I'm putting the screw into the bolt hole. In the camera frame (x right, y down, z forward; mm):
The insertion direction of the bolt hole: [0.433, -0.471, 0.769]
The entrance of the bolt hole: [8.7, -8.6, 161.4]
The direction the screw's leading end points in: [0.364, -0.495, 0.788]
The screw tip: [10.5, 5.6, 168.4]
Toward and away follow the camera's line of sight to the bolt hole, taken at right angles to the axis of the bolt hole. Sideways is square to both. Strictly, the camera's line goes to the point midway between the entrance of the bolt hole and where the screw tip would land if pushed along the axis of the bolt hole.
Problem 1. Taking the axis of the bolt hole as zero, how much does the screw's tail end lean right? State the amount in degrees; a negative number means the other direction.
+3.9
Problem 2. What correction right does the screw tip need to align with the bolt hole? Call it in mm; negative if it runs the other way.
-10
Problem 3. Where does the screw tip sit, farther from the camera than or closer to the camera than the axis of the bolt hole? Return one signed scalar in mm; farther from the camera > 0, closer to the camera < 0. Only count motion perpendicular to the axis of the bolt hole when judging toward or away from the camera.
+12
